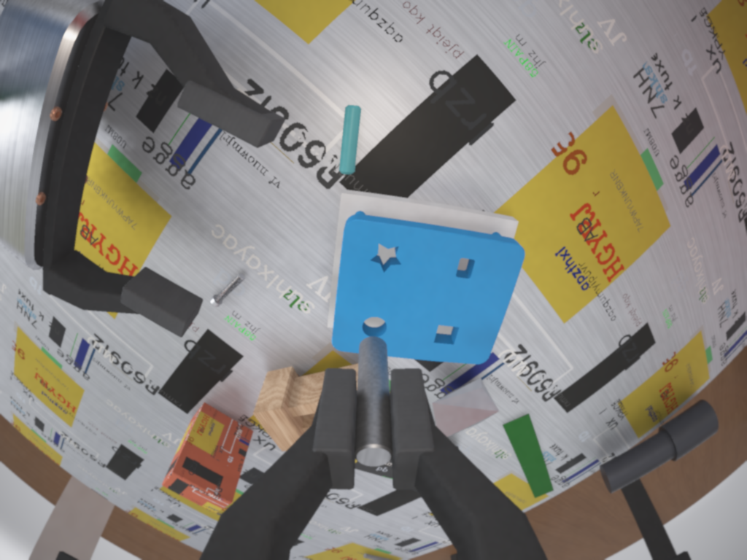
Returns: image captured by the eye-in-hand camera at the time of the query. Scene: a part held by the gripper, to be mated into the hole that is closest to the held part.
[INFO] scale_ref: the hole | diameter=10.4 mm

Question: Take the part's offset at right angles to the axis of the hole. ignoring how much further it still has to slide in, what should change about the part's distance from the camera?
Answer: make it farther
